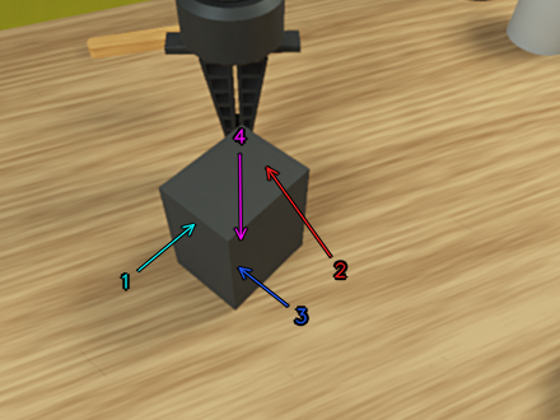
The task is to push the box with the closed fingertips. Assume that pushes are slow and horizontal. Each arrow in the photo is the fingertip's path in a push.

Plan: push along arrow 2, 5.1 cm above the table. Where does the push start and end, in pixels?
From (330, 256) to (267, 168)

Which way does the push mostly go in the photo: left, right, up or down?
up

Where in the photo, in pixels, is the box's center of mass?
(238, 219)

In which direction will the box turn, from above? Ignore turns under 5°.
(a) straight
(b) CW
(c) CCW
c
